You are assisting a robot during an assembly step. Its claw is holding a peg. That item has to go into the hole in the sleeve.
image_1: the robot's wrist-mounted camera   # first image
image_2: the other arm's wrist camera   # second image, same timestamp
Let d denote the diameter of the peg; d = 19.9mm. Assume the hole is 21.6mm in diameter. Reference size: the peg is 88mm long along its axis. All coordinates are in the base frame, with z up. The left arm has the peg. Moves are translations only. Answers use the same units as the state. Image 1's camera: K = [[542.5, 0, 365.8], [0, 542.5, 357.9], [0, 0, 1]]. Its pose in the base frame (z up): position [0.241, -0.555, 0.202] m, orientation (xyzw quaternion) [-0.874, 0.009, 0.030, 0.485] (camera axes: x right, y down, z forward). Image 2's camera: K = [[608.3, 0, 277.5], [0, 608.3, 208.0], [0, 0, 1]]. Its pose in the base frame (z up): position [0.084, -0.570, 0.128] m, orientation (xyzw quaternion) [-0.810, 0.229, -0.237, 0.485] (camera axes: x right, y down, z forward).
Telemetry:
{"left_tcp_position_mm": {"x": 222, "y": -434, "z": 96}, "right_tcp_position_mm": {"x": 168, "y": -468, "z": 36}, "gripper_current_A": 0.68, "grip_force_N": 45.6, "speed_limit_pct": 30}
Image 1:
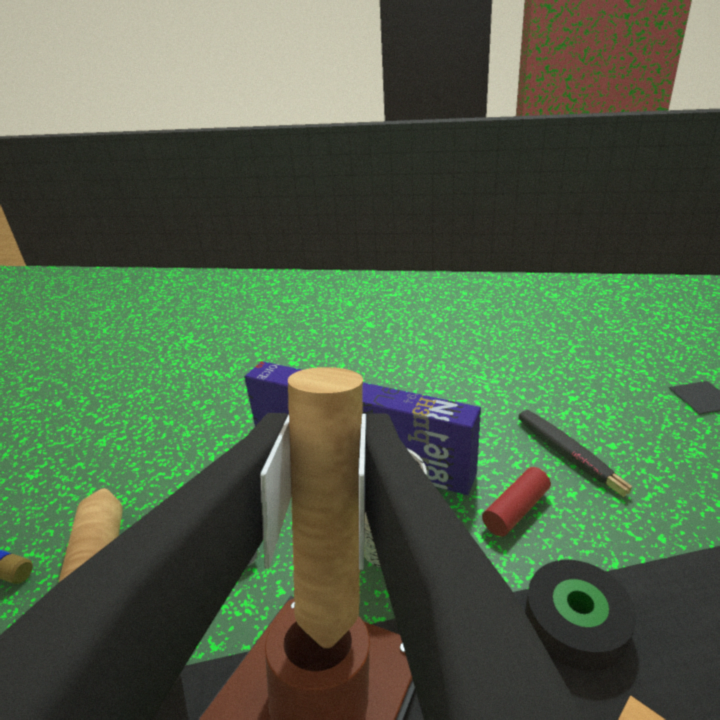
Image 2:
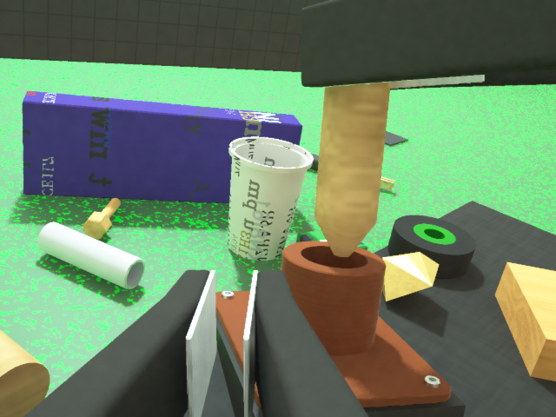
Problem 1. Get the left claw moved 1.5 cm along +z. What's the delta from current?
{"x": 0, "y": 0, "z": 15}
